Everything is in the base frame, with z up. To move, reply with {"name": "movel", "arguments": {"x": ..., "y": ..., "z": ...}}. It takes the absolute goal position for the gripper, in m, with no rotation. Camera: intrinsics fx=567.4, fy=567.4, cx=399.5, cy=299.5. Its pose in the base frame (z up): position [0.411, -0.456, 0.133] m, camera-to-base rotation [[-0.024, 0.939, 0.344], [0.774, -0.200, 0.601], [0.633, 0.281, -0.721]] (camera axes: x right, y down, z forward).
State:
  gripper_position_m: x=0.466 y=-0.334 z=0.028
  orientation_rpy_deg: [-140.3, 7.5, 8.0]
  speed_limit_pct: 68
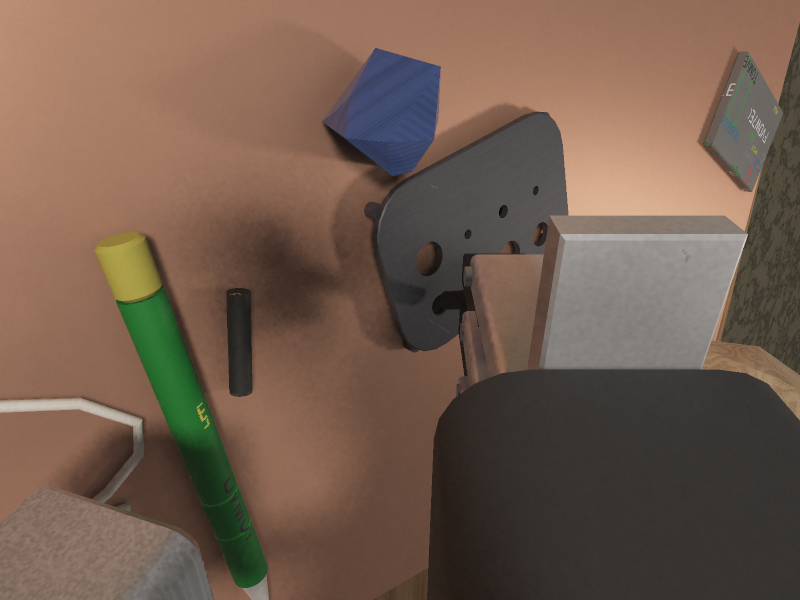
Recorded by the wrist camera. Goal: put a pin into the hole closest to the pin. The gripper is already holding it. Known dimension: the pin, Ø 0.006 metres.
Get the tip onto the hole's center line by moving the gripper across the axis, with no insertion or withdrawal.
{"name": "movel", "arguments": {"x": 0.470, "y": -0.332, "z": 0.028}}
